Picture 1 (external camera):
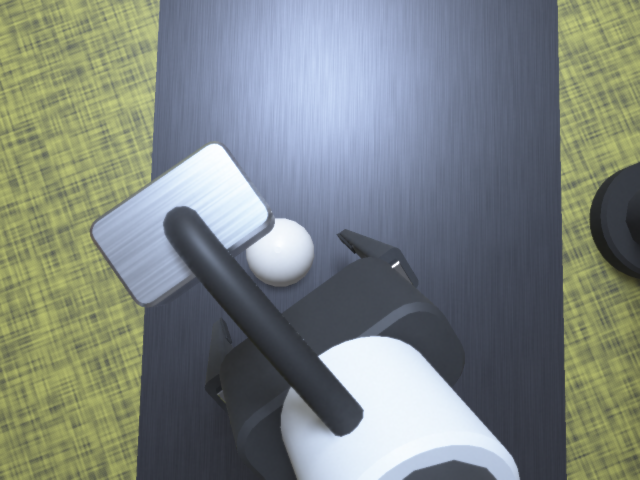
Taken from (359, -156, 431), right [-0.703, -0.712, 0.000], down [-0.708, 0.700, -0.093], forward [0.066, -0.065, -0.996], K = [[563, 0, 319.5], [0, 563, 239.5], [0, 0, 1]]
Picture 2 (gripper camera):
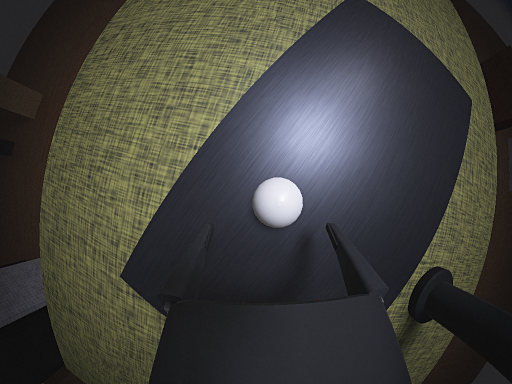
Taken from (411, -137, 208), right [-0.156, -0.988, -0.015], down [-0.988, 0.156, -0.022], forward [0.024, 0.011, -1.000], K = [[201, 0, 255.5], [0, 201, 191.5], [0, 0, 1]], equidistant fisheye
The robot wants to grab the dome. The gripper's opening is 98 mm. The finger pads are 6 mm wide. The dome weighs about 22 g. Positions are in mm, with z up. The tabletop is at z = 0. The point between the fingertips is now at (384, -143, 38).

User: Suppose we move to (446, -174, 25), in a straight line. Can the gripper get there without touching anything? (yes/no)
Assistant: yes

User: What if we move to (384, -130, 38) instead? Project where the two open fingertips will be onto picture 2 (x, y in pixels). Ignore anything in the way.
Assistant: (198, 227) and (311, 228)

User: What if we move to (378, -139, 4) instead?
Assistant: (218, 228) and (312, 227)

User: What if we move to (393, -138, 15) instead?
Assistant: (212, 214) and (312, 214)

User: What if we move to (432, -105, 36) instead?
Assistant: (167, 179) and (274, 178)

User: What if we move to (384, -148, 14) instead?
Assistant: (223, 221) and (322, 221)
